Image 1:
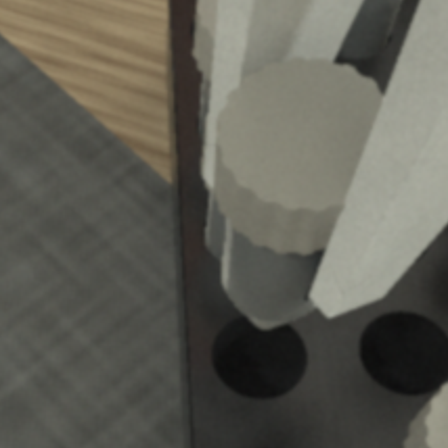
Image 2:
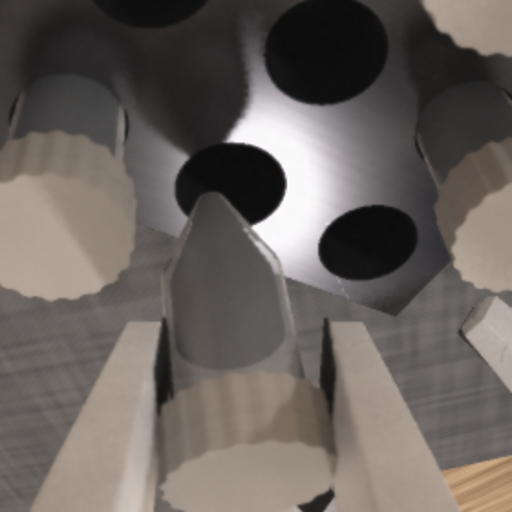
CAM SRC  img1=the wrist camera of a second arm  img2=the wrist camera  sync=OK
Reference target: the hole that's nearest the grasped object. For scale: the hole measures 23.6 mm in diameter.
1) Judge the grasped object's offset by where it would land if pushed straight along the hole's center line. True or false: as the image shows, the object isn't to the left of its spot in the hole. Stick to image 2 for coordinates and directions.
False

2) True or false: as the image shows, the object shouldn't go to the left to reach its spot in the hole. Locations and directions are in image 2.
True

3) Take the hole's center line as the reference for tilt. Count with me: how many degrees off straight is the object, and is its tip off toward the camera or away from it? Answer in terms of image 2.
5.2 degrees, toward the camera.

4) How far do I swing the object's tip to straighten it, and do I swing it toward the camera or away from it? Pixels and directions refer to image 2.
5.2°, away from the camera

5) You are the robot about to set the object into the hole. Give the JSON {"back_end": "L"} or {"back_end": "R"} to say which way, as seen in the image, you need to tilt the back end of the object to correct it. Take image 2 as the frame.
{"back_end": "L"}

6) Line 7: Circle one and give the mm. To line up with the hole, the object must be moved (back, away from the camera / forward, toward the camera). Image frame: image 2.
Back, away from the camera, 4 mm
